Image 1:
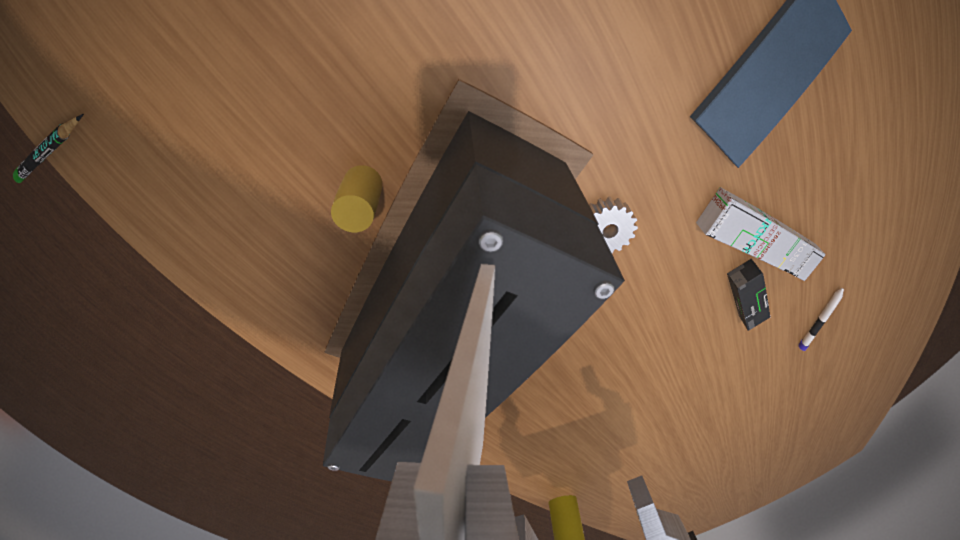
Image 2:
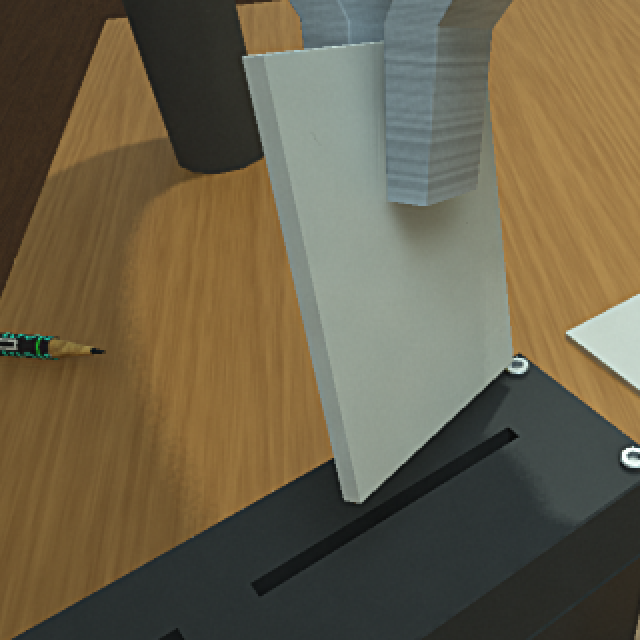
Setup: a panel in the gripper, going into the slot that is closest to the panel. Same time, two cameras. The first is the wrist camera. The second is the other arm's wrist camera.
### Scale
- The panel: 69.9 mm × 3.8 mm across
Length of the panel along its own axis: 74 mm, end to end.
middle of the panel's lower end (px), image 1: (482, 367)
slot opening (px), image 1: (460, 357)
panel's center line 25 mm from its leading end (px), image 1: (471, 422)
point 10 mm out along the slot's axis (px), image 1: (461, 379)
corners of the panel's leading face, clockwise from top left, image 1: (481, 263), (495, 265), (483, 443), (472, 442)
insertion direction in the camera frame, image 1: [-0.06, -0.63, 0.77]
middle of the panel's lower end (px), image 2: (442, 420)
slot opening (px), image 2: (394, 504)
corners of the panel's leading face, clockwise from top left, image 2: (344, 501), (500, 360), (513, 361), (360, 504)
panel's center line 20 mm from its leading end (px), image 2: (429, 334)
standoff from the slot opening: 16 mm
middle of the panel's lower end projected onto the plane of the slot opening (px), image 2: (448, 467)
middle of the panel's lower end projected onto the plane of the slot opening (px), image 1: (479, 329)
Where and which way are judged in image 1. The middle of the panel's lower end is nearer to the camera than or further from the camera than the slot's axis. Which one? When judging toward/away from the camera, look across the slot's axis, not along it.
nearer
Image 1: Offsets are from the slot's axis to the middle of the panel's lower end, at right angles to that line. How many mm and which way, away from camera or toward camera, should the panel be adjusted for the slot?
14 mm away from the camera.
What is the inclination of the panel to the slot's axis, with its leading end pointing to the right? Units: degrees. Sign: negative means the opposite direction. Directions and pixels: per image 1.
+10
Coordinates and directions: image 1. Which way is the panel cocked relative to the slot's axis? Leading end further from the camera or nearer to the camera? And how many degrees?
17° further
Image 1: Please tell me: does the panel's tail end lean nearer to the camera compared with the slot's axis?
yes
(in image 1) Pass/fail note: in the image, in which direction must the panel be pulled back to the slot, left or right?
Left
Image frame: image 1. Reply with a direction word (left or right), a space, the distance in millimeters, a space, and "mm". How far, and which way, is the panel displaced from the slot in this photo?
right 7 mm
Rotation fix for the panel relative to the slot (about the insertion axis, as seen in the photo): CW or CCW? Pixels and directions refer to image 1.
CW
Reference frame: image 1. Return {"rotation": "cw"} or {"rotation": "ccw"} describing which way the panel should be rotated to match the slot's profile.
{"rotation": "cw"}
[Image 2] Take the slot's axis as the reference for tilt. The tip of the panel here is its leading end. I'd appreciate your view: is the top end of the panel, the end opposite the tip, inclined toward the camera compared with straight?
No
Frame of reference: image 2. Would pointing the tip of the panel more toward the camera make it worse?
Yes
